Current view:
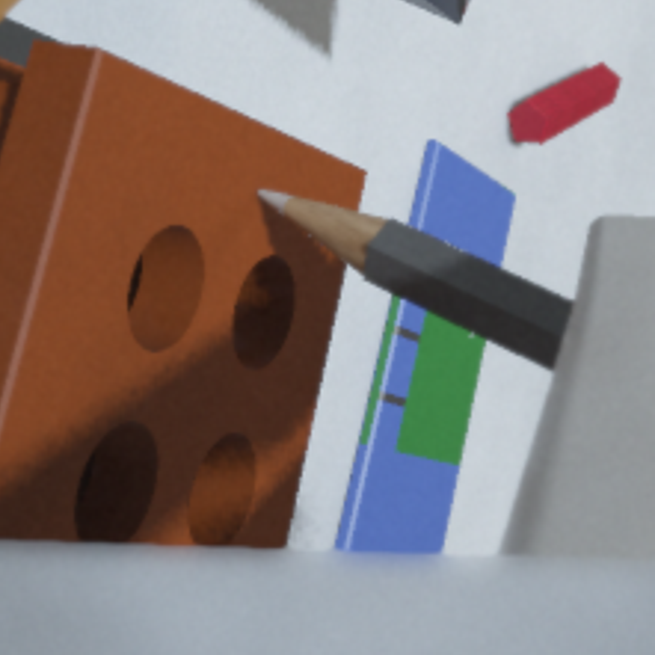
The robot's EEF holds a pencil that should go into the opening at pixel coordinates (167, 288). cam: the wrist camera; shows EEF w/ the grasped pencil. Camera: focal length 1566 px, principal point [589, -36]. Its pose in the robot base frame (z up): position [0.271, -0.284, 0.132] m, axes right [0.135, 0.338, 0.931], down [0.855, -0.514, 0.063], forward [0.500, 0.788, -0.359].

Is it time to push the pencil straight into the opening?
Not yet. Swing the pencil's tail end 14 degrees toward the top of the picture and 4 degrees further from the camera, pivoting on its leading end. Move the pencil 10.0 mm toward the bottom of the picture and 12.0 mm nearer to the camera. Then slide it straight in.

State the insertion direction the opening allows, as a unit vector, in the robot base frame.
[0.00, 0.00, -1.00]

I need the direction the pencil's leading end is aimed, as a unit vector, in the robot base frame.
[-0.13, 0.22, -0.97]

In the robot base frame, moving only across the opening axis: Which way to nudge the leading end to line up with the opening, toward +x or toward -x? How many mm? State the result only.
-x, 1.4 mm

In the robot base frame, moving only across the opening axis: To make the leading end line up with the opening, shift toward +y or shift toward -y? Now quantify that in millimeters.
-y, 15.5 mm
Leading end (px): [260, 192]
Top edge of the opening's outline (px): [179, 225]
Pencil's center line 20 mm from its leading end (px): [421, 268]
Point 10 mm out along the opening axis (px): [262, 303]
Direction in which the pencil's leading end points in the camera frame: [-0.84, -0.29, 0.45]
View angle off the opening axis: 56 degrees
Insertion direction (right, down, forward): [-0.93, -0.06, 0.36]

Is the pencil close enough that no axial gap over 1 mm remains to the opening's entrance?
Yes
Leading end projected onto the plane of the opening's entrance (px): [257, 192]
